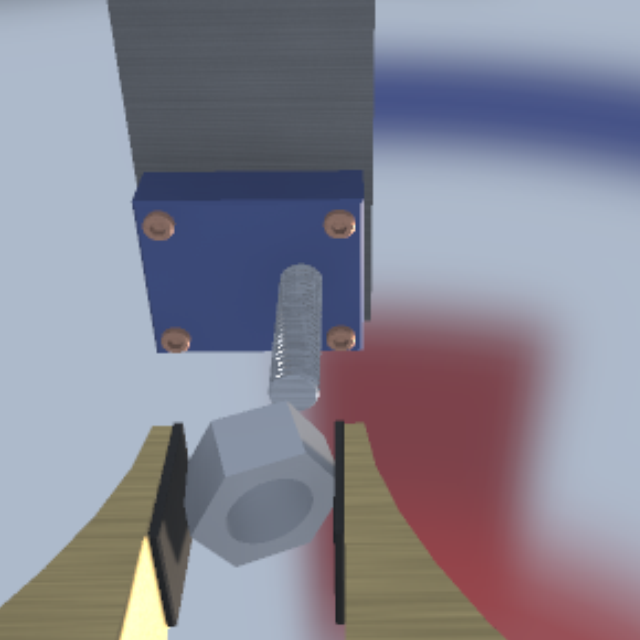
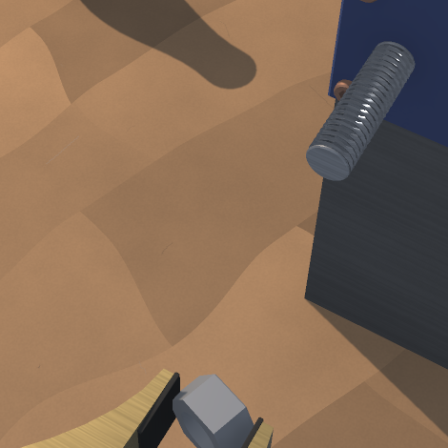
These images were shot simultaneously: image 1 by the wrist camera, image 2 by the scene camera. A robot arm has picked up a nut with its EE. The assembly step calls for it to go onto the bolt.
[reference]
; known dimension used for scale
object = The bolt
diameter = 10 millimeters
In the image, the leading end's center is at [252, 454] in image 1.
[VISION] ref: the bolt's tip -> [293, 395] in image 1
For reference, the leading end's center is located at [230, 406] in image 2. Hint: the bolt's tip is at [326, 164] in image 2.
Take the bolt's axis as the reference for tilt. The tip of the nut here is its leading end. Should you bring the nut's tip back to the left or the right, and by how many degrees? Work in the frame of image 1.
The right, 19°
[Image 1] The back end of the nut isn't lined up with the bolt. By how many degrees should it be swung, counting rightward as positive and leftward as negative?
-19°
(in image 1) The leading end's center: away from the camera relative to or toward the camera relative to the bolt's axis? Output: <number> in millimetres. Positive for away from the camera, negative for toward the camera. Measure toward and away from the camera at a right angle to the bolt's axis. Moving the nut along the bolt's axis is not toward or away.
-34
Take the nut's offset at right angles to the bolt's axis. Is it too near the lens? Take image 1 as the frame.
Yes
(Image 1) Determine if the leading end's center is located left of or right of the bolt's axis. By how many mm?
5 mm left
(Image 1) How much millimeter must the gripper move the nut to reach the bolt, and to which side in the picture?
5 mm to the right
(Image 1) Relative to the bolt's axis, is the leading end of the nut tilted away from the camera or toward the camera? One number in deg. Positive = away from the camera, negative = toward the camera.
3
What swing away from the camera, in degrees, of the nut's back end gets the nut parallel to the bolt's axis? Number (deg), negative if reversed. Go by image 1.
3
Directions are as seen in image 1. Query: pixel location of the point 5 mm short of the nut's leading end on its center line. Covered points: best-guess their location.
[262, 487]
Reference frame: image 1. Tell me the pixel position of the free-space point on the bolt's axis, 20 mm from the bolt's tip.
[287, 487]
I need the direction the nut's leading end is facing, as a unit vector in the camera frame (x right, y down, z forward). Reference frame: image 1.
[-0.34, -0.44, 0.83]
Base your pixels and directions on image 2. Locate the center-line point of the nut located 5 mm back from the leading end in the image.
[211, 422]
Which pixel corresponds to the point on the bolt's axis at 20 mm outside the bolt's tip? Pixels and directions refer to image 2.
[280, 236]
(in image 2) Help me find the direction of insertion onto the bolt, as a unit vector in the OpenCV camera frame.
[0.49, -0.65, 0.58]
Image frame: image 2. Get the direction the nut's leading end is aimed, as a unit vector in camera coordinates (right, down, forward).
[0.75, -0.50, 0.44]
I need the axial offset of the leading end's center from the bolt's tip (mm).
40
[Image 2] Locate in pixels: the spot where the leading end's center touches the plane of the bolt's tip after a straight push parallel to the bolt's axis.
[318, 259]
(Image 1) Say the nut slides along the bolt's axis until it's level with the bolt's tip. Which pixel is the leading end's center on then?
[276, 254]
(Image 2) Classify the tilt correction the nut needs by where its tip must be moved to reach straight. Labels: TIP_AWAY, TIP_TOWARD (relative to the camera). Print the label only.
TIP_AWAY
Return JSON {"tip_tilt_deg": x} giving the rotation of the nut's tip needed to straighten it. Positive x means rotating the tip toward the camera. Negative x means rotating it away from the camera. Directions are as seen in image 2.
{"tip_tilt_deg": -5}
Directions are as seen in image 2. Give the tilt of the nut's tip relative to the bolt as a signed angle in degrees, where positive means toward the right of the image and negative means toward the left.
+18°
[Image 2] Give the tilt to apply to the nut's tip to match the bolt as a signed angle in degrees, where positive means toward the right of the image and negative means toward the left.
-18°
